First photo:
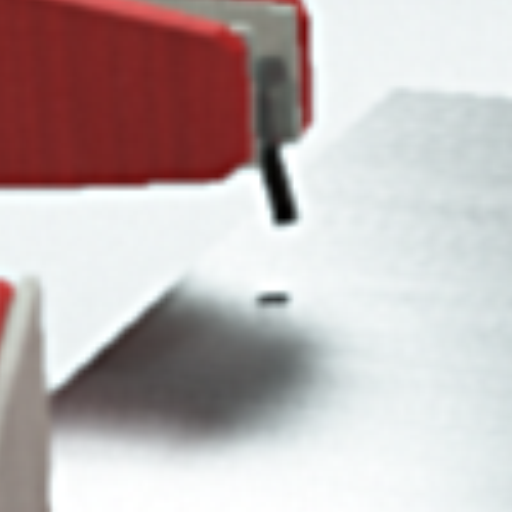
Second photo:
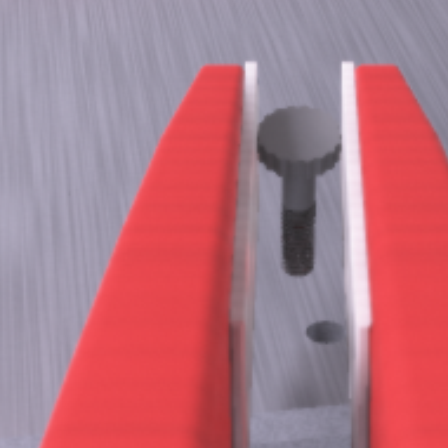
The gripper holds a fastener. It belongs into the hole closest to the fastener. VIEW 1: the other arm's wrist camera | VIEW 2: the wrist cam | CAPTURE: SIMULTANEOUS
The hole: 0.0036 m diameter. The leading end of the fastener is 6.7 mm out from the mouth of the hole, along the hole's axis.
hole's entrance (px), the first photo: (273, 298)
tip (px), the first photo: (287, 224)
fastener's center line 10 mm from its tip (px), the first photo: (261, 123)
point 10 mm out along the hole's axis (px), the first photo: (269, 199)
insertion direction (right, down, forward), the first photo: [0.03, 0.94, 0.33]
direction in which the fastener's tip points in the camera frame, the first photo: [0.24, 0.94, 0.22]
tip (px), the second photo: (297, 265)
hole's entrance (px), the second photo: (325, 332)
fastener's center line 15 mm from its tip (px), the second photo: (299, 138)
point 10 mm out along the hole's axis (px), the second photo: (326, 235)
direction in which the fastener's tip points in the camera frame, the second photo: [0.01, 0.79, 0.61]
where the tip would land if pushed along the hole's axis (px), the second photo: (298, 330)
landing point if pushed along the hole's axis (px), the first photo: (289, 290)

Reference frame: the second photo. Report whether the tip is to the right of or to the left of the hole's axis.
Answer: left

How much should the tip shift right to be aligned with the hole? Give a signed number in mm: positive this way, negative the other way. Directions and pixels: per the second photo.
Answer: 3

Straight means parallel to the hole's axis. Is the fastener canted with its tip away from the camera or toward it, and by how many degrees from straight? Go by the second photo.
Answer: Tip away from the camera, 14°

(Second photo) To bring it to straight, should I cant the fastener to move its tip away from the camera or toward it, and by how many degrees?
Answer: Tip toward the camera, 14°

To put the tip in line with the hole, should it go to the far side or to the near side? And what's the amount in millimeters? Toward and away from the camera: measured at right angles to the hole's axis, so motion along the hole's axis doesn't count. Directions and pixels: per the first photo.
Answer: near side, 2 mm
